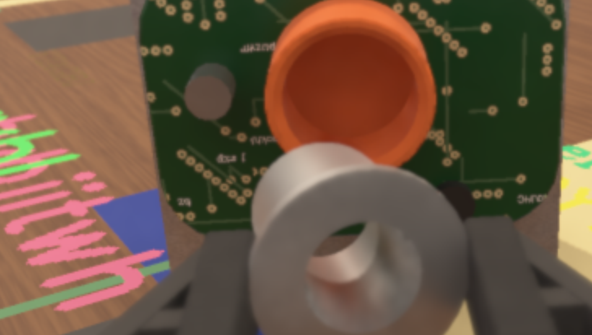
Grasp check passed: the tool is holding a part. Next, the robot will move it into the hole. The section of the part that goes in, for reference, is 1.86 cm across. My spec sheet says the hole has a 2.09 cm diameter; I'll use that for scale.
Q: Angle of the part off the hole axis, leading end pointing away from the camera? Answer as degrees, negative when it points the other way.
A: +6
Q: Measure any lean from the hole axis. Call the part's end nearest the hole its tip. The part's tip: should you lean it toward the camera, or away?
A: toward
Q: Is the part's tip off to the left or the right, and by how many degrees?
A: The left, 12°
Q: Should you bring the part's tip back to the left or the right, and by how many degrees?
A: The right, 12°
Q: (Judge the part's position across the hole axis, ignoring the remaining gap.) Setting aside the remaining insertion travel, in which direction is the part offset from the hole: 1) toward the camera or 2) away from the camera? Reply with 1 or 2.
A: 2
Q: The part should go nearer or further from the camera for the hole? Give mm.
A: Nearer, 8 mm.
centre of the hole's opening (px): (350, 103)
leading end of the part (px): (321, 210)
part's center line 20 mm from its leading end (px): (356, 266)
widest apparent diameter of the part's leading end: 140 px
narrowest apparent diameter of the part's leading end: 128 px
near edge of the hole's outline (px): (351, 35)
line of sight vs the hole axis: 18 degrees
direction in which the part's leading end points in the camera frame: [-0.27, -0.32, 0.91]
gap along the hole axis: 22 mm
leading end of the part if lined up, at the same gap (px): (353, 156)
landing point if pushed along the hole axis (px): (323, 150)
